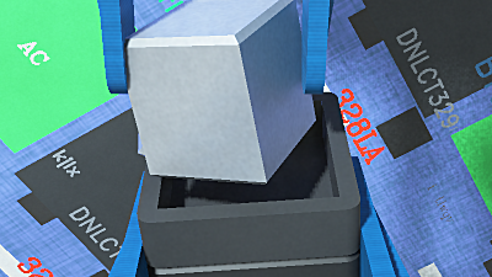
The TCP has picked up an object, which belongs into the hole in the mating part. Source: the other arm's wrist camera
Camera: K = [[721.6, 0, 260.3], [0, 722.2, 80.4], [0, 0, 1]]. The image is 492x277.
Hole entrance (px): [247, 149]
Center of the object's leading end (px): [236, 151]
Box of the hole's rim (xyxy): [157, 100, 339, 209]
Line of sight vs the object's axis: 64.2°
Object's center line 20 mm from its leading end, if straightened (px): [224, 27]
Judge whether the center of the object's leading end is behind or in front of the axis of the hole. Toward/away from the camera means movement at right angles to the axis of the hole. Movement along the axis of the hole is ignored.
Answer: In front
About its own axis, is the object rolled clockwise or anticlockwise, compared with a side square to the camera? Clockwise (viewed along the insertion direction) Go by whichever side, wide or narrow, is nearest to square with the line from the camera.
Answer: Clockwise
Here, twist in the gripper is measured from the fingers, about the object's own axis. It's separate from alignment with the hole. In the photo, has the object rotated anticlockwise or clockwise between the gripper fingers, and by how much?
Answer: It has rotated 25.5° clockwise between the fingers.
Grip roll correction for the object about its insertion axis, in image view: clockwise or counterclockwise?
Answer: counterclockwise
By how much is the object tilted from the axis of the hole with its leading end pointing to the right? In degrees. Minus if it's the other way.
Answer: 5.8
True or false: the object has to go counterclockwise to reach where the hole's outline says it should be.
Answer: True.
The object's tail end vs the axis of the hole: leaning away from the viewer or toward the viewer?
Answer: Away
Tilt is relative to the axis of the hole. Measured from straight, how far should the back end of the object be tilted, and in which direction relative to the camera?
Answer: 9.6°, toward the camera
